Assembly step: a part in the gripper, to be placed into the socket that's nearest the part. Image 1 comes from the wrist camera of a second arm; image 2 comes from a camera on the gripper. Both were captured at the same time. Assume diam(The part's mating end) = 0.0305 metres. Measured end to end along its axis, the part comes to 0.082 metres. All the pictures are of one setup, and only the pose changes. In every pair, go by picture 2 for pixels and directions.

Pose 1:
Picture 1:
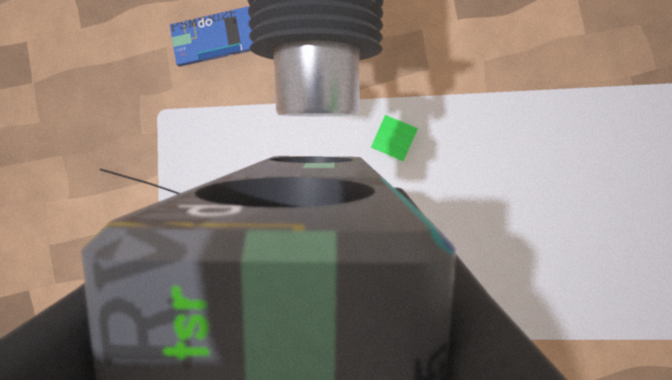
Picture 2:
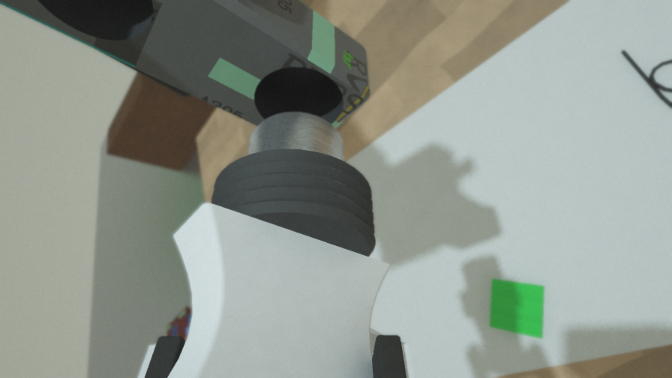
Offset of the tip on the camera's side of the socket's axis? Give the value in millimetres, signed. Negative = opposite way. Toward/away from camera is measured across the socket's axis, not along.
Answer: -2.6

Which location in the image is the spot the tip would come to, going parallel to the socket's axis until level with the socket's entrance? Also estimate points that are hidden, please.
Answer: x=299, y=108

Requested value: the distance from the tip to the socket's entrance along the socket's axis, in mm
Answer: 16.2

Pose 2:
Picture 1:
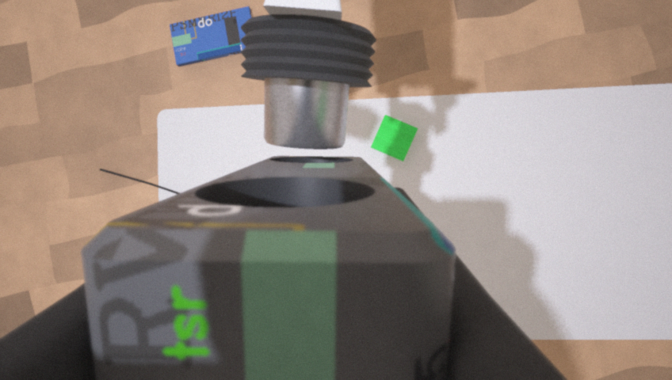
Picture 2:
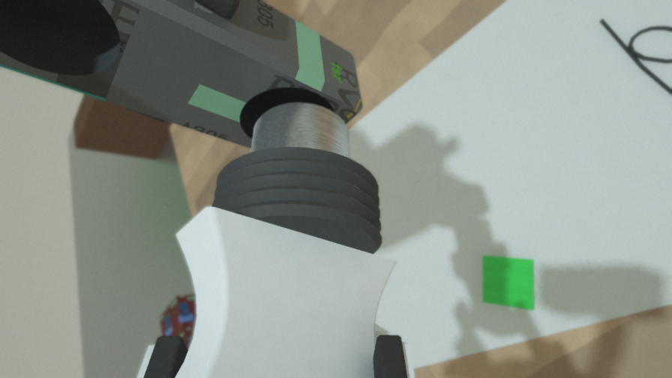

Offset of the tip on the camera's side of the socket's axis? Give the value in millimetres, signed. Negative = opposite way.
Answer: 0.5

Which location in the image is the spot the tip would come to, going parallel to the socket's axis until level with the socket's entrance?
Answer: x=301, y=119

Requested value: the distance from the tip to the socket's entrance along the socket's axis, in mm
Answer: 5.6

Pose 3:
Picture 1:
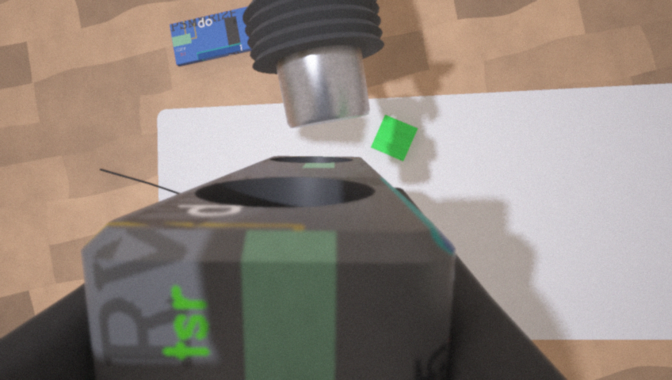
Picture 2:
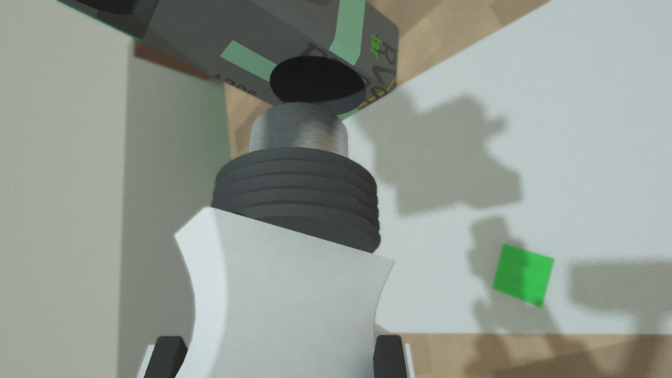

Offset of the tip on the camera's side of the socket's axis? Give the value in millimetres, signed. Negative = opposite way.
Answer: -5.5

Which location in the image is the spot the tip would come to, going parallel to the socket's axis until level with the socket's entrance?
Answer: x=306, y=97

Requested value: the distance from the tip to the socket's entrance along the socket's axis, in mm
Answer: 13.9

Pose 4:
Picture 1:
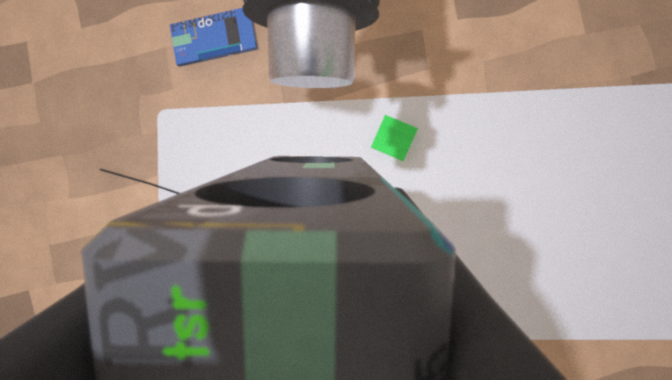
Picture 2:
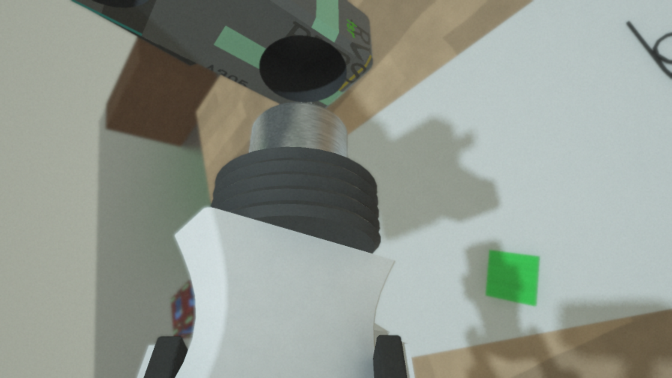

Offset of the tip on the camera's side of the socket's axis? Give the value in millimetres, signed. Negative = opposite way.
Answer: 0.0

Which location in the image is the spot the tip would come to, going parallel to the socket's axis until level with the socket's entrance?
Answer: x=303, y=72

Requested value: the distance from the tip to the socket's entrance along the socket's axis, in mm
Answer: 27.5

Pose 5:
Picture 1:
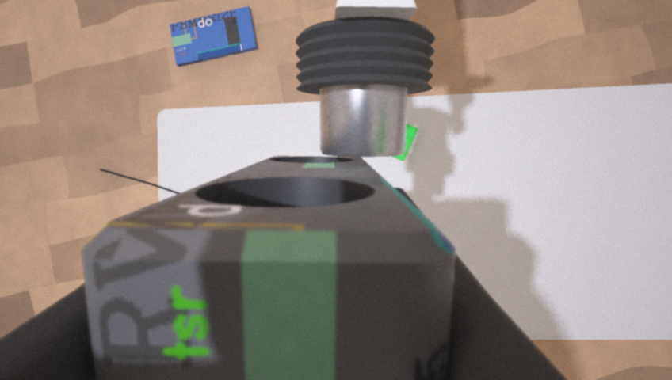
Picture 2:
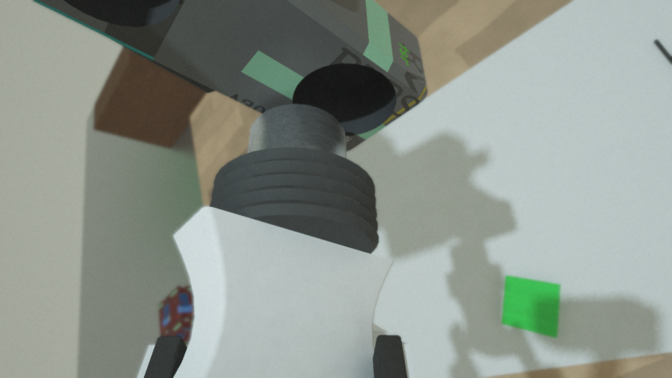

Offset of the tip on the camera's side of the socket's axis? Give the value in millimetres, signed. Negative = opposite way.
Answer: -12.4

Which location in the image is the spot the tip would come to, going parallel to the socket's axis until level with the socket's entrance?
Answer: x=298, y=129

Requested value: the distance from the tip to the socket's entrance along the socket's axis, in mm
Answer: 2.5

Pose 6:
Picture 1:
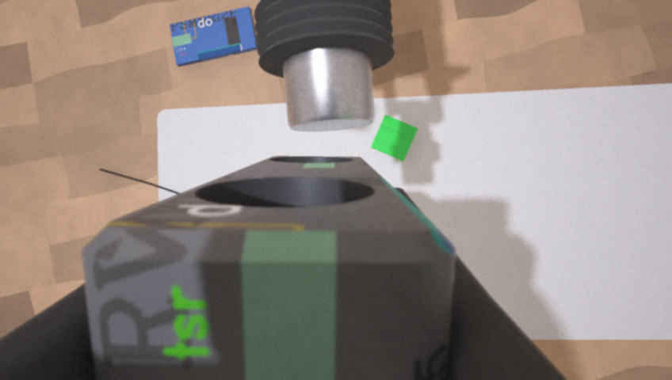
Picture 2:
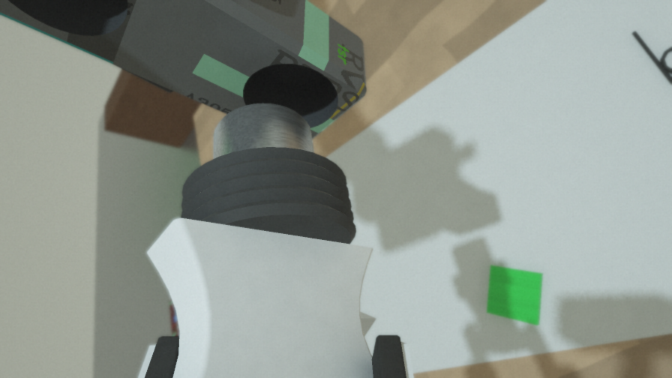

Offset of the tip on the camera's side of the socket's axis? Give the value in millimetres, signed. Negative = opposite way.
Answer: -4.2

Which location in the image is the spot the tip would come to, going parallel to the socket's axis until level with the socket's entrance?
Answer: x=266, y=106

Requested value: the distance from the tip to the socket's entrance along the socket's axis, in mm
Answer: 12.2
